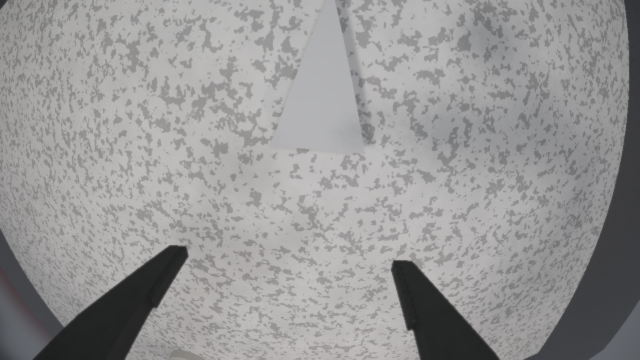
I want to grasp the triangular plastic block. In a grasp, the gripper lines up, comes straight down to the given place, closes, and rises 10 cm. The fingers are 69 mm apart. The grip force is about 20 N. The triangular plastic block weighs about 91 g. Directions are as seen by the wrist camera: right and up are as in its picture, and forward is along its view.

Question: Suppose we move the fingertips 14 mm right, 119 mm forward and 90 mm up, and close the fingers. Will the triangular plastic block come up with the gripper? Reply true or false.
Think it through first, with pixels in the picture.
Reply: Open fingertips: (279, 94) and (368, 99)
Their height above the table: 13 mm
Way in: clear.
The fingers overlap it by 9 mm from their tips.
Width at the pads: 50 mm
Once gripped, the pads press on it about 15° from head-on.
Weight: about 91 g
Center of mass: (322, 95), 2 mm horizontally from the middle of where it's gripped
The pads can hold that.
Answer: true
